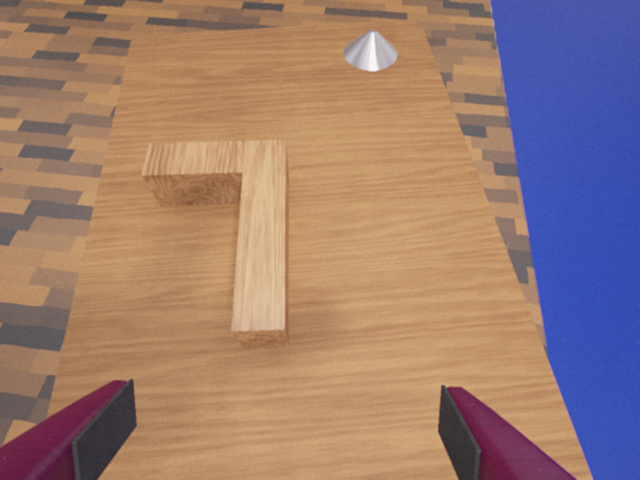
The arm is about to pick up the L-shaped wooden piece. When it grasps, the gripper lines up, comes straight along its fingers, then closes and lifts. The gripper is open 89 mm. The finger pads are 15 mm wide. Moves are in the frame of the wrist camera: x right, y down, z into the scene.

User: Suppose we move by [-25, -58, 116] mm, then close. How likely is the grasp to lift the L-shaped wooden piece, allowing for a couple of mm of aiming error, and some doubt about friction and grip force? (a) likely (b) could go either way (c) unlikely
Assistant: a

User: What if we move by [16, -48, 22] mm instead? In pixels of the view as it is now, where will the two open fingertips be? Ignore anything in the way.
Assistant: [210, 238] and [466, 242]

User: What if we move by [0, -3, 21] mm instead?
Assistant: [164, 368] and [420, 373]

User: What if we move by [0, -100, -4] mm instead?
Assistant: [129, 57] and [443, 60]

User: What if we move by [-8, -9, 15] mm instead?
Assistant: [133, 357] and [401, 362]

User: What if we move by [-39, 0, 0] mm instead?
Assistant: [4, 402] and [306, 408]

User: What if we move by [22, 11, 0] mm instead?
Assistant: [211, 438] and [515, 444]
